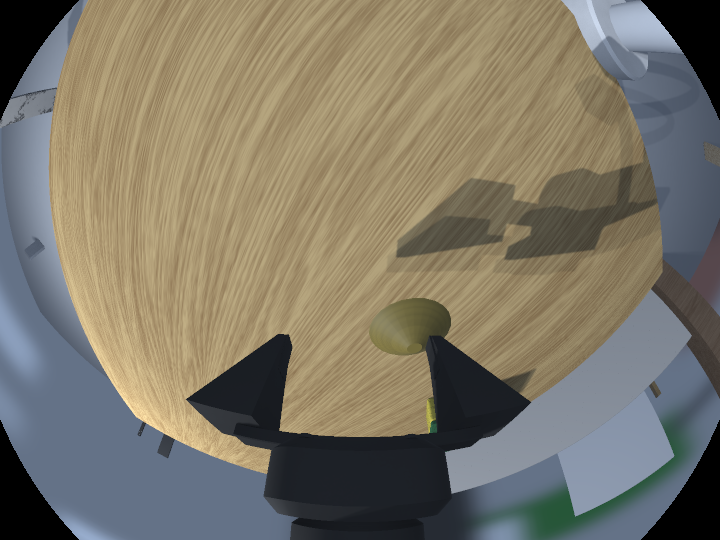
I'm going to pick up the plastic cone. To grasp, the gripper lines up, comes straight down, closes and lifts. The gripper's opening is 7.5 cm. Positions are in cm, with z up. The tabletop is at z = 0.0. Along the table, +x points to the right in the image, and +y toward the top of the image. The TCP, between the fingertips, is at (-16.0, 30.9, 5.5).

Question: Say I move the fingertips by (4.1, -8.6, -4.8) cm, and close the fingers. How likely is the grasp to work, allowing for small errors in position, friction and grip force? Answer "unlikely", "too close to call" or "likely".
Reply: unlikely
